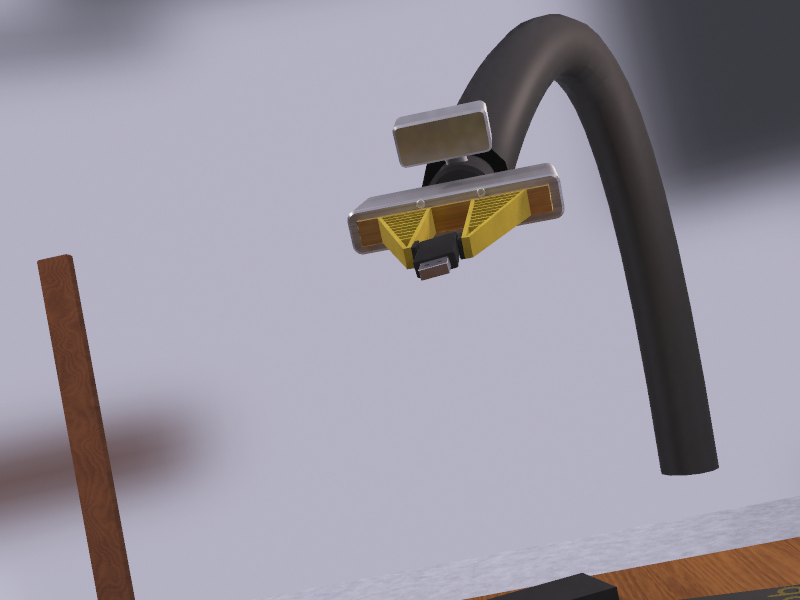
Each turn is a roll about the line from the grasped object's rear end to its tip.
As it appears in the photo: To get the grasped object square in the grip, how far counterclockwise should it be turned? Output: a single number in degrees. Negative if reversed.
-5
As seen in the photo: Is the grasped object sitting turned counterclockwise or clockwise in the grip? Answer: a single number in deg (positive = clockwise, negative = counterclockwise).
-5
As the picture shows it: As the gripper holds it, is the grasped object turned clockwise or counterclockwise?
Counterclockwise
